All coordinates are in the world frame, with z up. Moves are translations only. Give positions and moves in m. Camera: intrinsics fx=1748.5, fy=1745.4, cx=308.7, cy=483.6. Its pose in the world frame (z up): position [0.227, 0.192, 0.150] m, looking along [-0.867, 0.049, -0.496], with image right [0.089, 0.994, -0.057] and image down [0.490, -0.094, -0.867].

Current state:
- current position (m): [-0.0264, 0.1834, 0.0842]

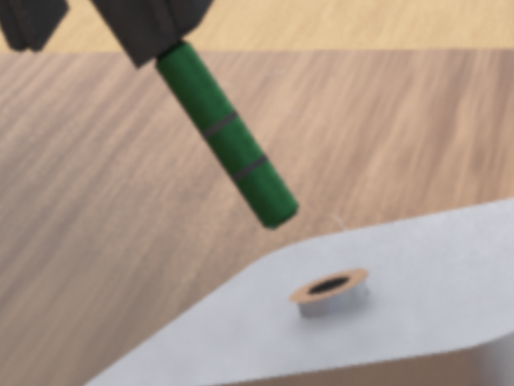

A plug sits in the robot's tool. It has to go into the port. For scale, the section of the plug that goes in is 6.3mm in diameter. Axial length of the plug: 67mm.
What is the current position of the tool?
[-0.0264, 0.1834, 0.0842]

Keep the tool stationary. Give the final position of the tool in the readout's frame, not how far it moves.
[-0.0264, 0.1834, 0.0842]
